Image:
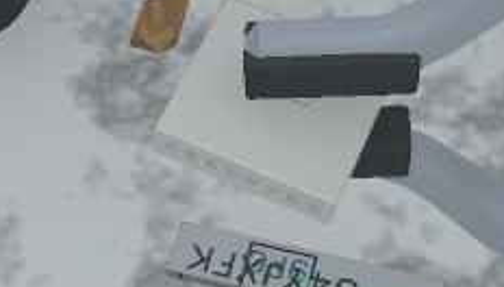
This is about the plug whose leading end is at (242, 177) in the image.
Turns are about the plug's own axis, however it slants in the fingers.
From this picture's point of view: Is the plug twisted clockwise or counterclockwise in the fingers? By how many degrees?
clockwise, 14 deg
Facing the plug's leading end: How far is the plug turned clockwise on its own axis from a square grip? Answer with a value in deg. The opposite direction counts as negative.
14
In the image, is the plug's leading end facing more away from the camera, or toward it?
toward
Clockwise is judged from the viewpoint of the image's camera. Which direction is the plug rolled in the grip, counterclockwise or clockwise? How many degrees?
clockwise, 14 deg
